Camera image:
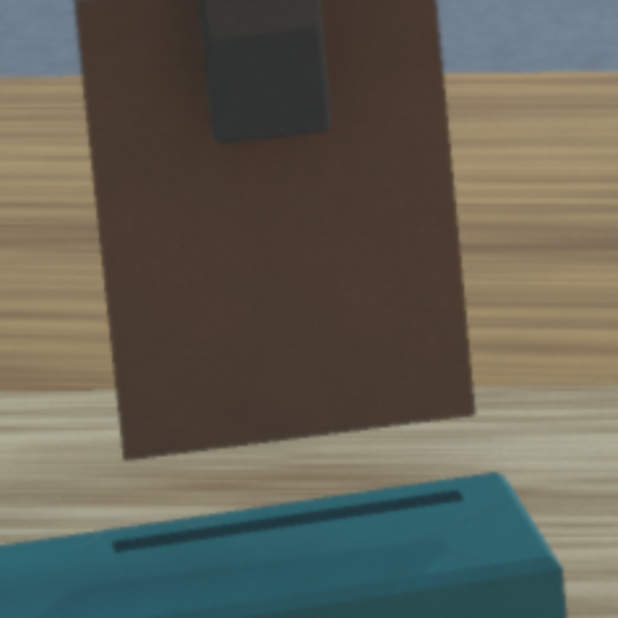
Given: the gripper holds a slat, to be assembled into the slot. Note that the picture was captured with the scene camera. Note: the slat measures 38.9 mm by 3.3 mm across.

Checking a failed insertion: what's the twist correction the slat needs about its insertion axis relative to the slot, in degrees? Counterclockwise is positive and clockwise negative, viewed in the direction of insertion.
3°
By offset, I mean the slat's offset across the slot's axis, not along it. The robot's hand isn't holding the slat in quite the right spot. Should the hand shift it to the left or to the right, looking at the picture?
It should shift it to the left.
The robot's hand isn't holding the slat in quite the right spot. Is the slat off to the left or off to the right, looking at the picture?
It's off to the right.
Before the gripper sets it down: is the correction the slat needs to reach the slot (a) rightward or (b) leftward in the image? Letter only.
b
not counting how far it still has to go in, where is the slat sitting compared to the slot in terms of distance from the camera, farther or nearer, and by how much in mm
nearer, 3.9 mm
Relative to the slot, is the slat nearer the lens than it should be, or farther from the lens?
Nearer
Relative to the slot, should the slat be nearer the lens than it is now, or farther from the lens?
Farther
